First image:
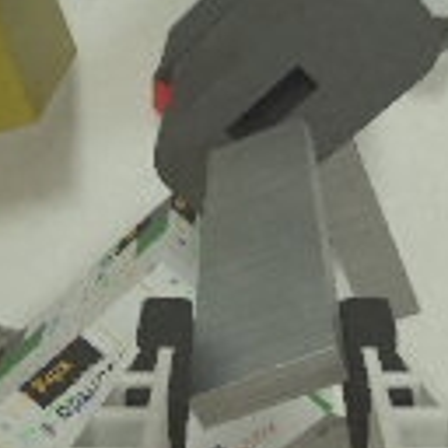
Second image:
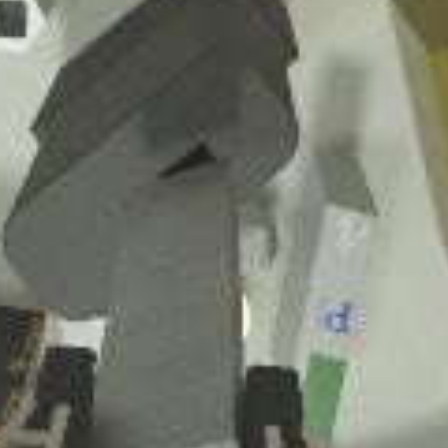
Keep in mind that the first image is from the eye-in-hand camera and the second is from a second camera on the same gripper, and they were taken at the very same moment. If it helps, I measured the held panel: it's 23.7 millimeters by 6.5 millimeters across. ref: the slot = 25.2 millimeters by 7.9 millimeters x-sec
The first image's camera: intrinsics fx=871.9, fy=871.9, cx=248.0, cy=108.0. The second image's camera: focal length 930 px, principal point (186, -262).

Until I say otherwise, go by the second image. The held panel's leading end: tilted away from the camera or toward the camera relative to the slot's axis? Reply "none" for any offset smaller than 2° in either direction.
none
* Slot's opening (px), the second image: (172, 186)
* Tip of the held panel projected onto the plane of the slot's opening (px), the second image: (185, 165)
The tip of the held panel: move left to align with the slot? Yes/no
Yes
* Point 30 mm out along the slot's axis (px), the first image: (275, 160)
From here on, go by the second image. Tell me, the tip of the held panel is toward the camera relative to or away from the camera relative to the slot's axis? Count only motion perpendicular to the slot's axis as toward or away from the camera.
Toward
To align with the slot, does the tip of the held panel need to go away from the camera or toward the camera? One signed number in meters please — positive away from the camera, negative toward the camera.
0.005
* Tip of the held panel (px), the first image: (260, 144)
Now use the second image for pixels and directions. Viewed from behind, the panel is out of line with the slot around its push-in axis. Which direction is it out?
Clockwise
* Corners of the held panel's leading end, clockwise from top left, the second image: (131, 188), (227, 156), (236, 182), (140, 214)
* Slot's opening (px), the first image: (271, 108)
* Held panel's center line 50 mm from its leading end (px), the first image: (264, 255)
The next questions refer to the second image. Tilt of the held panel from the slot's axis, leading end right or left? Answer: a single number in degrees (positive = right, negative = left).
0
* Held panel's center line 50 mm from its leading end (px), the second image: (174, 318)
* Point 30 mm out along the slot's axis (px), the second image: (165, 253)
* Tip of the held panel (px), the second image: (184, 185)
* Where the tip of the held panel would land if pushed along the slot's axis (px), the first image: (260, 128)
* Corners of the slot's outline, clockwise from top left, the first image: (224, 130), (298, 64), (320, 86), (246, 151)
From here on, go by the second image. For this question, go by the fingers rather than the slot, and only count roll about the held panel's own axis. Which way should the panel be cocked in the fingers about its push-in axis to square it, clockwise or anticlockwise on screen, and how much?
clockwise, 24°
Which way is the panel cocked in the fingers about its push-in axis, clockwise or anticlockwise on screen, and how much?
anticlockwise, 24°
